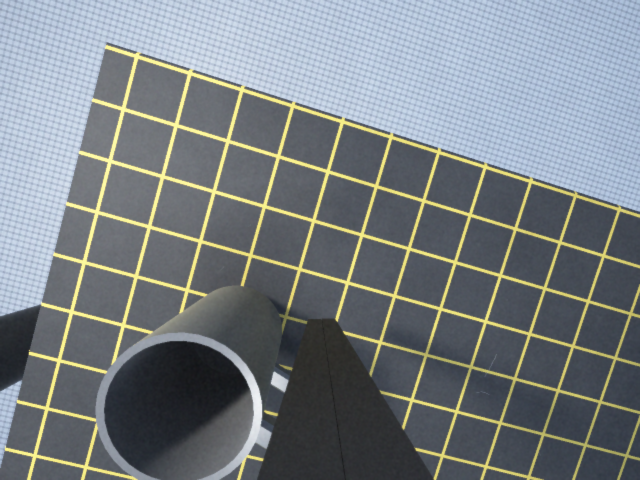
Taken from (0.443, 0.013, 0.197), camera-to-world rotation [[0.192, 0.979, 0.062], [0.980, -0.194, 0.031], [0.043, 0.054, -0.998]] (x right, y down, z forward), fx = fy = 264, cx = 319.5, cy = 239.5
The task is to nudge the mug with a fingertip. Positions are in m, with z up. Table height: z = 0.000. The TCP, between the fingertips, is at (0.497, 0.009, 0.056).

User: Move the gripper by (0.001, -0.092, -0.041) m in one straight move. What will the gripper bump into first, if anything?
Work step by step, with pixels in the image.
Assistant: Path of the gripper's tip: (321, 323) to (186, 329)
Height above the table: 0.056 m to 0.016 m
After 0.025 m, a finger hits the mug at (246, 368).
Answer: The mug
